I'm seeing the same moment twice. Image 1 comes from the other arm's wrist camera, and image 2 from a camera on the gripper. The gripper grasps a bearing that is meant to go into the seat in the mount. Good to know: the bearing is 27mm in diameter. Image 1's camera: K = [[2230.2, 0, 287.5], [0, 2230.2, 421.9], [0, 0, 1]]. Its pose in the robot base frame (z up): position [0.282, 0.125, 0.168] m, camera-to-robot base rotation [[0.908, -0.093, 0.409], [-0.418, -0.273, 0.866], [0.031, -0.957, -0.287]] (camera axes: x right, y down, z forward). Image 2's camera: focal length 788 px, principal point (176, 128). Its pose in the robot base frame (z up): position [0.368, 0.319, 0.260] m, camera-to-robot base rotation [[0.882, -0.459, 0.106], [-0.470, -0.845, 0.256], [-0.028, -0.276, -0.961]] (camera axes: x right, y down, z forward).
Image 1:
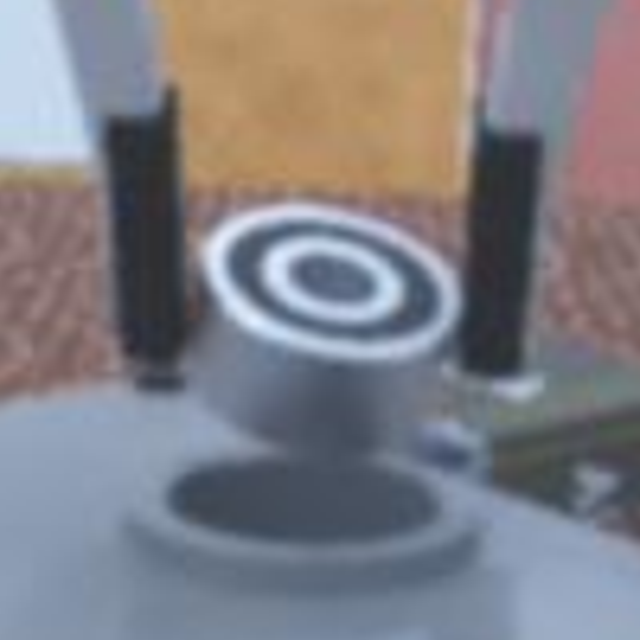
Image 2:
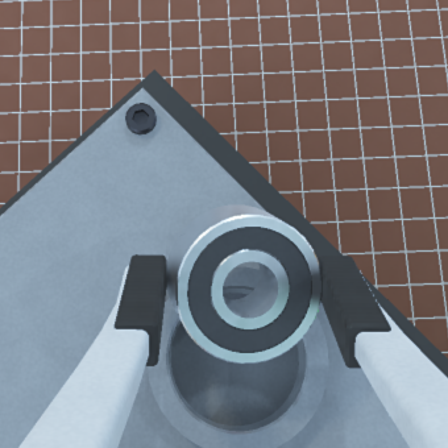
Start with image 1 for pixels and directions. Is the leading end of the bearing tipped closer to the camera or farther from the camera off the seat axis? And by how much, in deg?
farther, 19°
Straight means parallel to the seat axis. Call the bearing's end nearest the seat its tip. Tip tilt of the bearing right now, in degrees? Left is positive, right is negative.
+10°
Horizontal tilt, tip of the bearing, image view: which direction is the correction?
Right
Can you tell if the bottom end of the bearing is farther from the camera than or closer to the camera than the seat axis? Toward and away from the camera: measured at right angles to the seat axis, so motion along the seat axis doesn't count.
farther
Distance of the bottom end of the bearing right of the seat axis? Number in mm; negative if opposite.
0.0
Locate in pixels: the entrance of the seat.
(304, 497)
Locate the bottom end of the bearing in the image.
(309, 378)
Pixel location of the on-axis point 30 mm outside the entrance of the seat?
(315, 200)
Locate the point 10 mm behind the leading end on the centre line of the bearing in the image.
(328, 300)
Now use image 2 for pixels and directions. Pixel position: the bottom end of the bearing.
(234, 273)
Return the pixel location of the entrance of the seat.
(237, 358)
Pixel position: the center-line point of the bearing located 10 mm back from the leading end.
(246, 286)
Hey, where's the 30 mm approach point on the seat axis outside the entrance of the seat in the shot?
(245, 358)
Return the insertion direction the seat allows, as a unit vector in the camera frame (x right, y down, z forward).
[0.03, 0.28, 0.96]
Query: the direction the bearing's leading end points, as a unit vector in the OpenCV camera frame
[-0.15, -0.05, 0.99]
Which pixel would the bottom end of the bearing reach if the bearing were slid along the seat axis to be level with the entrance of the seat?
(232, 277)
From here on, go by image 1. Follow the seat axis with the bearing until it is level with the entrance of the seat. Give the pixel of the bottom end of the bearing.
(306, 450)
